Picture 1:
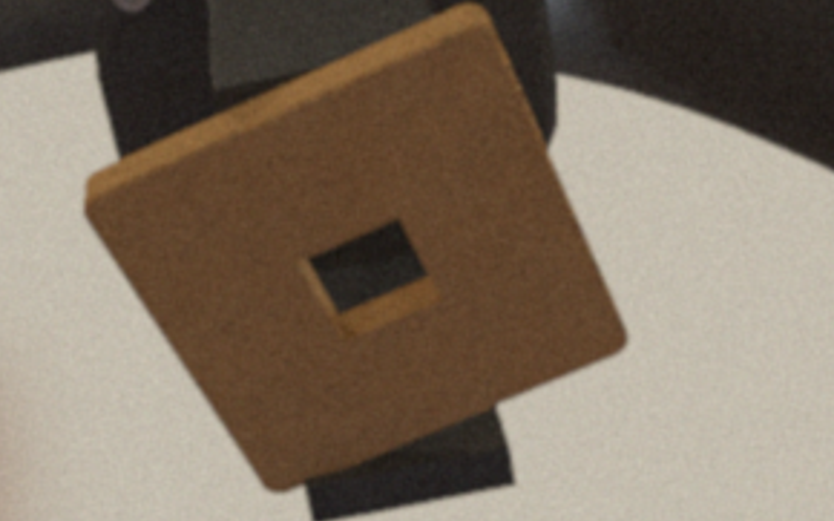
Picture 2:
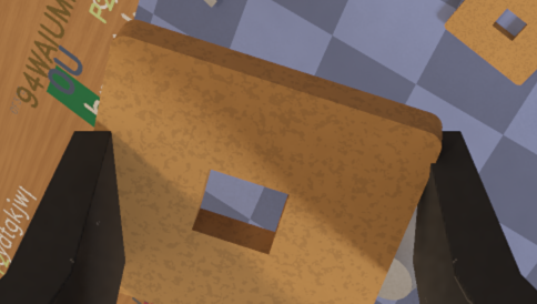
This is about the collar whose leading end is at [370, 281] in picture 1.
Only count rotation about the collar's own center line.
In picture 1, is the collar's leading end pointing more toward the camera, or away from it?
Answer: Toward

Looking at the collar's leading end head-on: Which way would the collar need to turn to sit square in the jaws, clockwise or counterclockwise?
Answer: Clockwise

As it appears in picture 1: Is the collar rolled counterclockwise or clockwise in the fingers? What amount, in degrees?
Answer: Counterclockwise, 15°

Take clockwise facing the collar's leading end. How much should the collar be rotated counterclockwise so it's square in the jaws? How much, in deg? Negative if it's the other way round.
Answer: -15

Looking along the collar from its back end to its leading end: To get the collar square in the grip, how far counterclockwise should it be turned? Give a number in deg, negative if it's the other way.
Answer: 15
